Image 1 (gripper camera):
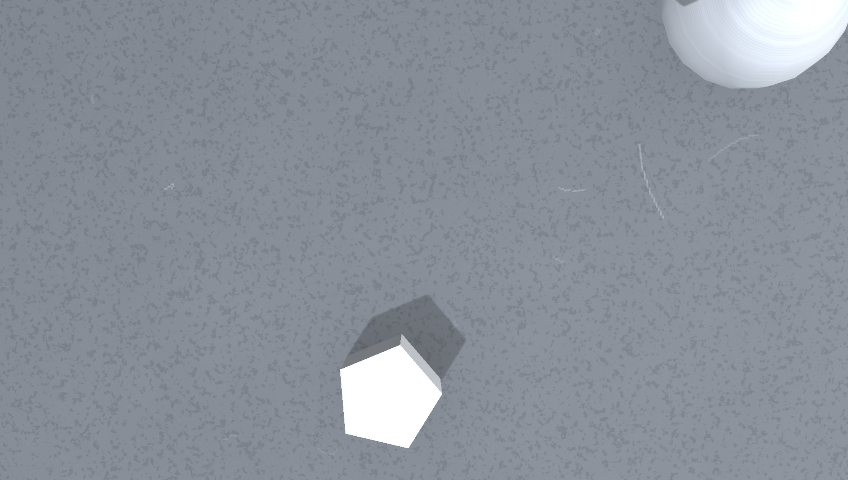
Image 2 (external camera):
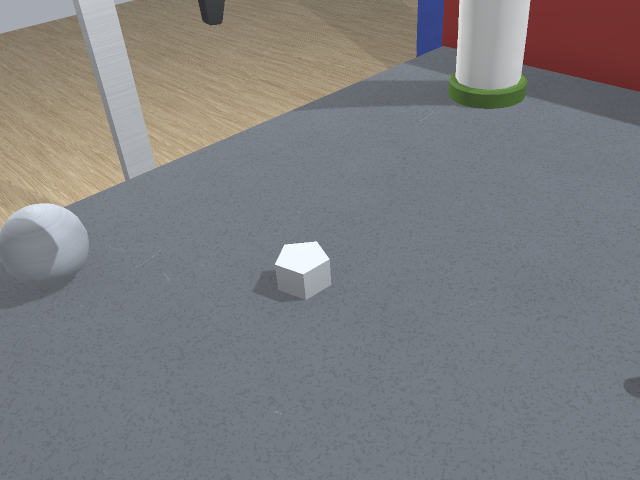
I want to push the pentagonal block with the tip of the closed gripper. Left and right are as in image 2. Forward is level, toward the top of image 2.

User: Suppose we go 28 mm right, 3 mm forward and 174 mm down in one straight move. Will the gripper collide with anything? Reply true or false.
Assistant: true
